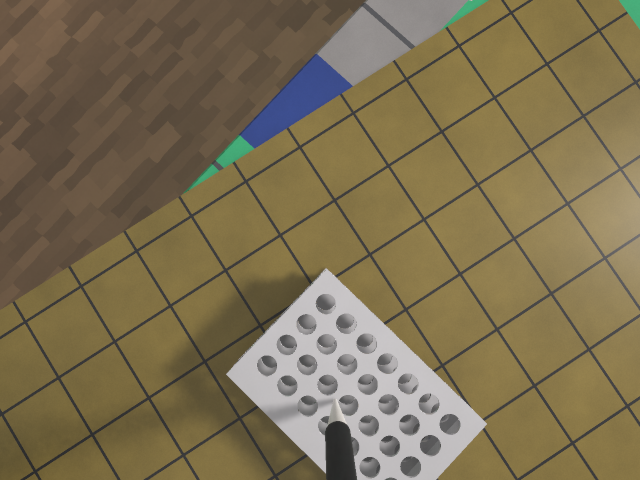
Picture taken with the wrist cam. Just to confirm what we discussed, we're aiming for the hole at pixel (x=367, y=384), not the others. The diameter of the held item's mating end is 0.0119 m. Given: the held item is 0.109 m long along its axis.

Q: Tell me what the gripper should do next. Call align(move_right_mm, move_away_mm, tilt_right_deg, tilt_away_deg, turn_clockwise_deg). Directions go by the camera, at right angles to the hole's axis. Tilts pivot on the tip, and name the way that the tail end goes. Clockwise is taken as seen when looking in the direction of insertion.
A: align(21.3, -4.9, 1, -8, 0)
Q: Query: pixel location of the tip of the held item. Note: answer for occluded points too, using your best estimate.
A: [335, 400]
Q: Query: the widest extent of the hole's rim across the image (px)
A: 21
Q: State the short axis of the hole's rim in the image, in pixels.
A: 21
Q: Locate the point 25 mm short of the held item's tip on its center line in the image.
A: [337, 425]
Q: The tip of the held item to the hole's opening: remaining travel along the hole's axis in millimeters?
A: 0.3 mm
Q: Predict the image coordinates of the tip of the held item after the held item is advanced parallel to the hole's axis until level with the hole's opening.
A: [335, 400]
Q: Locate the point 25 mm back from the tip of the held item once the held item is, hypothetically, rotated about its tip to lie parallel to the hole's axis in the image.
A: [336, 418]
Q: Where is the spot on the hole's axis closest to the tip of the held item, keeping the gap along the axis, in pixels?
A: [367, 384]
